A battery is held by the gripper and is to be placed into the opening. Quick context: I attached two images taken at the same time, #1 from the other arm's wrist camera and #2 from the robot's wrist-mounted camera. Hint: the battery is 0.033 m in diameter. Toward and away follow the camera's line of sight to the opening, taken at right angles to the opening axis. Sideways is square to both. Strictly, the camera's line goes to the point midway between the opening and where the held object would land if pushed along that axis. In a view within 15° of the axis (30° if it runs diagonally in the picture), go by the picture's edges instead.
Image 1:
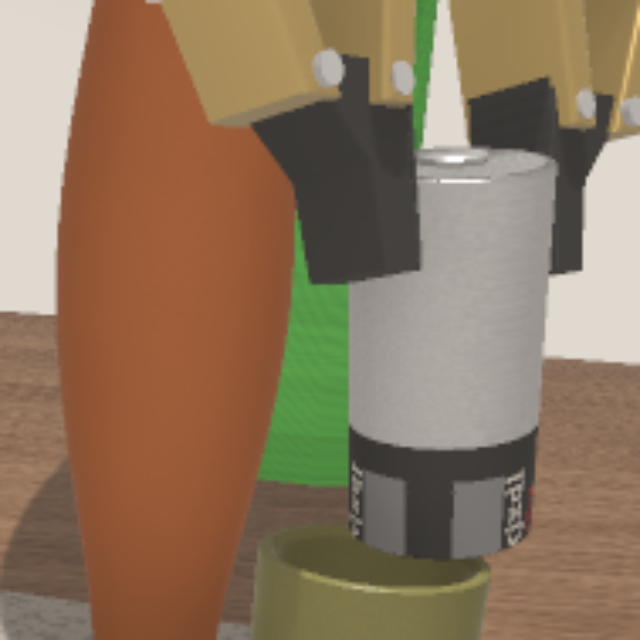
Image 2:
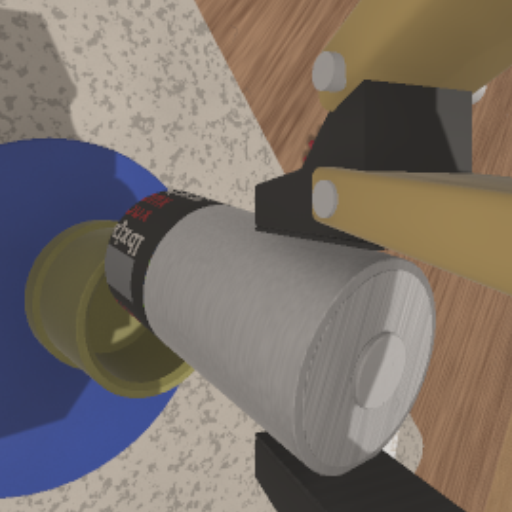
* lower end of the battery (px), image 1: [439, 525]
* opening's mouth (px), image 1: [375, 554]
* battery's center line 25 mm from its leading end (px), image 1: [444, 388]
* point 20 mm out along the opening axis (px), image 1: [389, 440]
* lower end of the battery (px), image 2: [167, 254]
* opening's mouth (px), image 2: [156, 315]
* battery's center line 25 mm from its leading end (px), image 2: [226, 287]
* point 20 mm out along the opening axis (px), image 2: [200, 334]
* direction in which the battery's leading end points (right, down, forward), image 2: [-0.58, -0.17, 0.79]
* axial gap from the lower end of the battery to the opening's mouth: 3.6 mm
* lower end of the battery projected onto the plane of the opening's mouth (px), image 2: [159, 253]
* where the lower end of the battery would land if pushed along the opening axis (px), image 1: [436, 545]
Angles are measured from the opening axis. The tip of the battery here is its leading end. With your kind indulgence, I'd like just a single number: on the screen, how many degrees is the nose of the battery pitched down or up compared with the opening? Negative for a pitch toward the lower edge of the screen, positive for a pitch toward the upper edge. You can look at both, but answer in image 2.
+9°
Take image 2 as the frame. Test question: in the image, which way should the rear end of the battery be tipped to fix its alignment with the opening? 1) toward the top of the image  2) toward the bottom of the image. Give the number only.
1
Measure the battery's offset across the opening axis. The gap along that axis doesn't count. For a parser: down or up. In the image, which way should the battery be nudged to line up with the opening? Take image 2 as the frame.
down
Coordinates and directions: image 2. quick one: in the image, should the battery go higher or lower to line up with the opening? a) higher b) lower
b
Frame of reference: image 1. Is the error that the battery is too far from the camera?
Yes
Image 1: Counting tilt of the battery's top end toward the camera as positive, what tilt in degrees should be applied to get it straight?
-8°
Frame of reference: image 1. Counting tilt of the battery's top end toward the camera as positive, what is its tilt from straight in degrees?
8°
